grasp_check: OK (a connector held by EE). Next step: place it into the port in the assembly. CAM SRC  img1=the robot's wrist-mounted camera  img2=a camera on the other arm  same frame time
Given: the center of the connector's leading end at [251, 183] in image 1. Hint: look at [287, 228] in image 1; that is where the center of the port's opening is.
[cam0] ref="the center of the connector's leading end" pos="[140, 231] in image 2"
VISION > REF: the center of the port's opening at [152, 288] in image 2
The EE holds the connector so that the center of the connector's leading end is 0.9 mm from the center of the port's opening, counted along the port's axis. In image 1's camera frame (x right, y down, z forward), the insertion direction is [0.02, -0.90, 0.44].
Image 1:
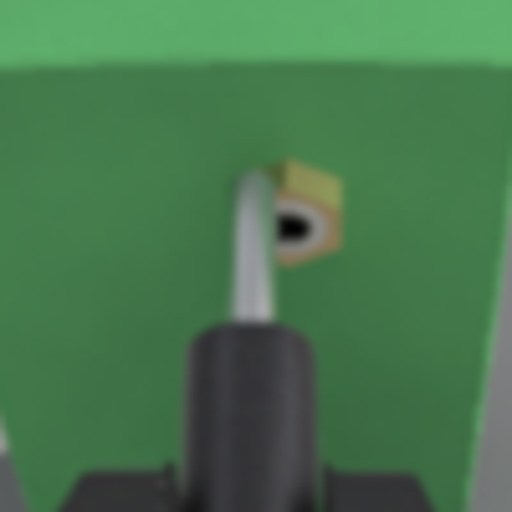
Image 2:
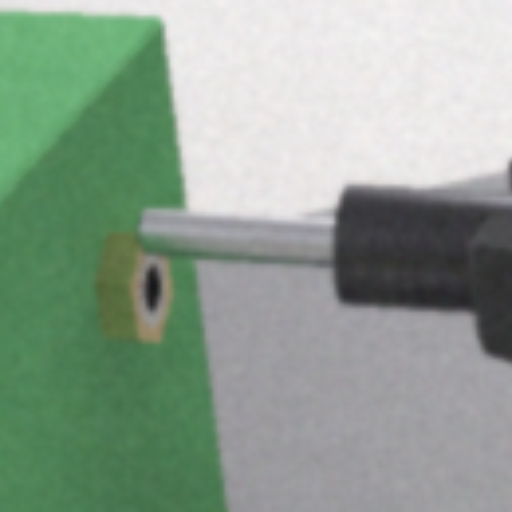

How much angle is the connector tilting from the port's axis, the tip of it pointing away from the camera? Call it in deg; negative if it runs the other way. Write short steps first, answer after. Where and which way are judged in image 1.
Tip at [251, 183]
30 mm back along its center line: [249, 494]
If it were straight, that would be at [232, 490]
The difference has a component of 4.2 px away from the camera
At about 7.23 px/mm, that's 4.2 / 7.23 = 0.6 mm
Its tail end leans asin(0.6 / 30) = 1° that way, so its tip points towards the camera
So: -1

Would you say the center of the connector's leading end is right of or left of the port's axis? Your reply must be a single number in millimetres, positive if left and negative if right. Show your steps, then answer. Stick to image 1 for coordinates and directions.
Tip at [251, 183], port at [287, 228]
Gap along the axis ≈ 0.9 mm
Pushed straight in, it lands at [251, 175]
Its miss has a component of 38.9 px left
Scale that way ≈ 11.78 px/mm
Offset = 38.9 / 11.78 = 3.3 mm
So: 3.3

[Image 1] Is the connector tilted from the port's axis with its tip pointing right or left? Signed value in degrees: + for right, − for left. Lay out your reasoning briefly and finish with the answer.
Tip at [251, 183]
30 mm back along its center line: [249, 494]
If it were straight, that would be at [232, 490]
The difference has a component of 17.1 px right
At about 13.96 px/mm, that's 17.1 / 13.96 = 1.2 mm
Its tail end leans asin(1.2 / 30) = 2° that way, so its tip points left
So: -2

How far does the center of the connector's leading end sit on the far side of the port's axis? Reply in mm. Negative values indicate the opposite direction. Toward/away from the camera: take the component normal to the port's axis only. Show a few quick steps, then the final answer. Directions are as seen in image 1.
Image 1: tip at [251, 183], port at [287, 228]
Image 2: tip at [140, 231], port at [152, 288]
Let g be the gap along the axis, d the offset away from image 1's camera, and s the offset to the right in image 1
s ≈ -3.3 mm
In image 1 it looks -3.7 mm out along the axis: 0.75 g + 0.66 d + 0.01 s = -3.7
In image 2 it looks -4.7 mm across the axis (down is positive): 0.92 d - 0.39 s = -4.7
Solving: g = 0.8 mm, d = -6.5 mm
So: -6.5
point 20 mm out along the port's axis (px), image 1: [280, 417]
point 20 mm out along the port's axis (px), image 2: [371, 302]
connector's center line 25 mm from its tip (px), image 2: [428, 249]
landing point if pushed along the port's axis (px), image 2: [130, 231]

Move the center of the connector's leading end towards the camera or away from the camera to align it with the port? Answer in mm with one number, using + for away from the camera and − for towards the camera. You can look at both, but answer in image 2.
5.5

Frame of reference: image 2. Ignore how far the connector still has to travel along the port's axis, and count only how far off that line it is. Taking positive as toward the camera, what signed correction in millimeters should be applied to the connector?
-5.5 mm
